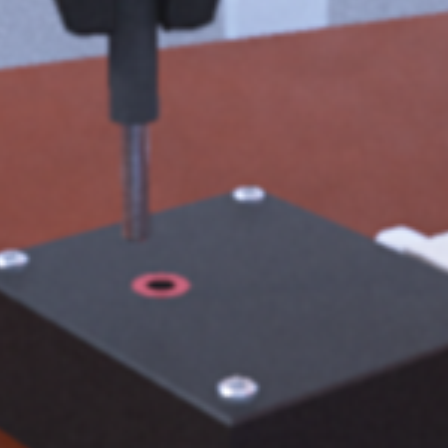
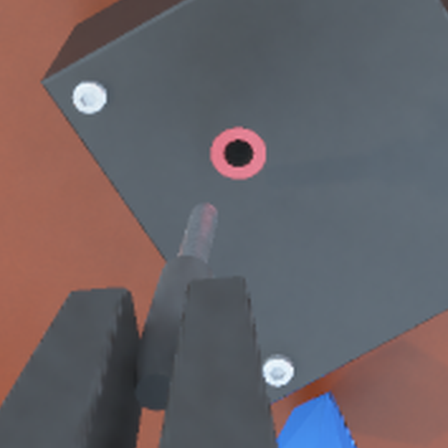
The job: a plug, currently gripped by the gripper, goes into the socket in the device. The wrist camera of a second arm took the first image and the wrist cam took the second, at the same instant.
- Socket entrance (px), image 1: [160, 285]
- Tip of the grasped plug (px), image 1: [136, 239]
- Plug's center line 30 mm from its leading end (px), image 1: [132, 32]
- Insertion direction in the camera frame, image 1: [0.01, 0.88, 0.47]
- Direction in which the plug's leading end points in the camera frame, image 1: [0.03, 0.90, 0.44]
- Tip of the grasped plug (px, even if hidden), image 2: [205, 214]
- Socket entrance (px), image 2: [238, 153]
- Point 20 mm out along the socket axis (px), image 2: [226, 221]
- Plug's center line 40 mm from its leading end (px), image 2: [158, 386]
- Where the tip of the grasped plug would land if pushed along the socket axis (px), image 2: [211, 182]
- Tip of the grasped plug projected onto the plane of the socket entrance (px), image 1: [136, 299]
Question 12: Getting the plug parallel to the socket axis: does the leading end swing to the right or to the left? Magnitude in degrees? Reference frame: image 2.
Left, 1°
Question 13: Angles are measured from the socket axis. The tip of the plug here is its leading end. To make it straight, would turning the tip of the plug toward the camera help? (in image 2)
Yes
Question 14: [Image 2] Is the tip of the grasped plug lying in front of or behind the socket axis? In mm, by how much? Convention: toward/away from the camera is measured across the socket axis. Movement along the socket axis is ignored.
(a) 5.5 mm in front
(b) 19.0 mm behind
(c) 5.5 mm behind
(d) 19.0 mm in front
c
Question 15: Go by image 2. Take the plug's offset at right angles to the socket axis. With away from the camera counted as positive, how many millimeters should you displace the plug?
-5.5 mm
